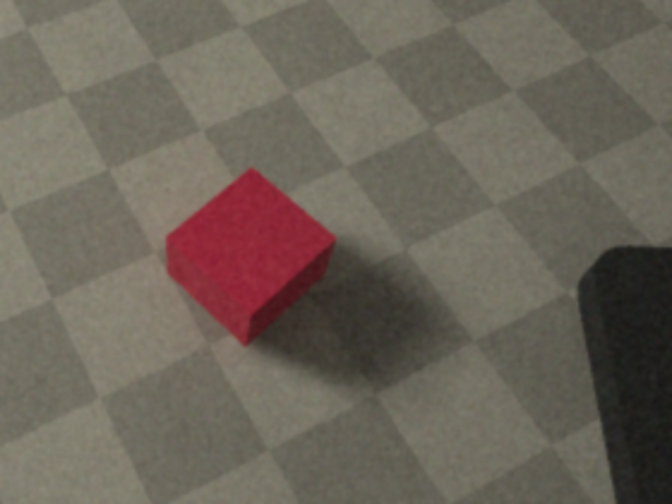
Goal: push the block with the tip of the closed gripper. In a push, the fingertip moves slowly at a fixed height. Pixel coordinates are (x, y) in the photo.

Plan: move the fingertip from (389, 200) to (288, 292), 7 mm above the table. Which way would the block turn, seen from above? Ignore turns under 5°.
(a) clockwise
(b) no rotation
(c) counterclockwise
a
